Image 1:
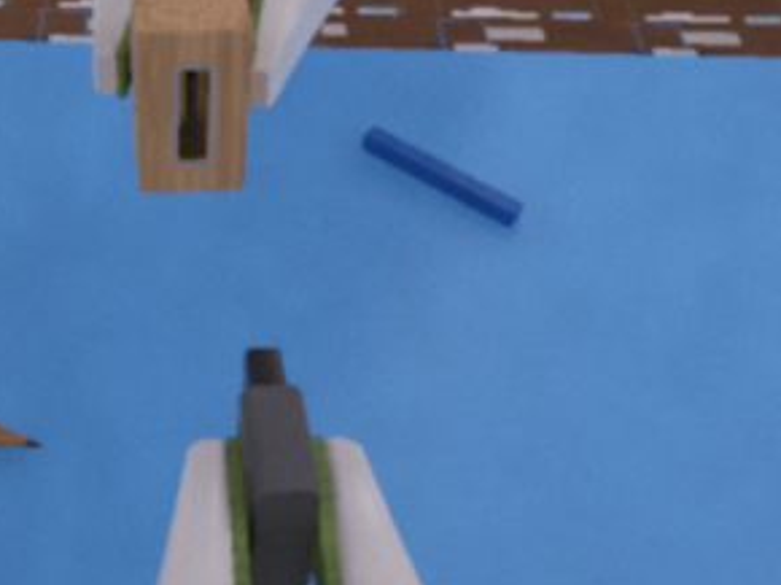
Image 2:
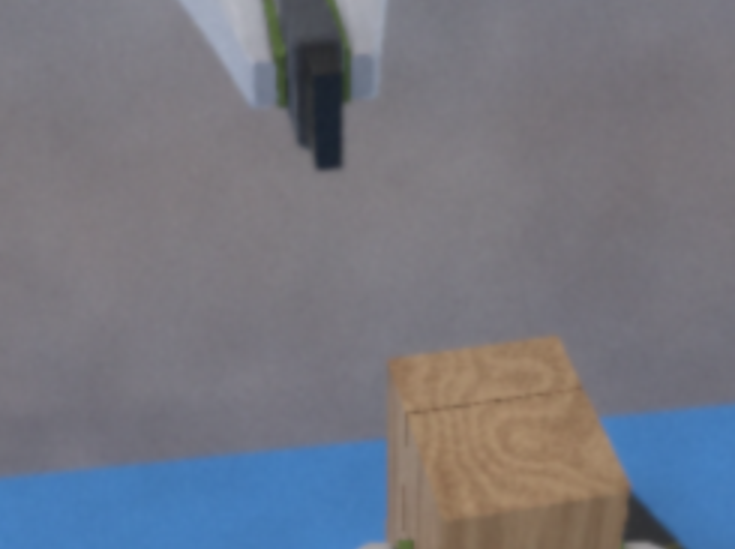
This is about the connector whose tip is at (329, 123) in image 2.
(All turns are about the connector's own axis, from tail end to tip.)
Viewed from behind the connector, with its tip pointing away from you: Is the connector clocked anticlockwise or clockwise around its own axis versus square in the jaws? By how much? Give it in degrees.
0°
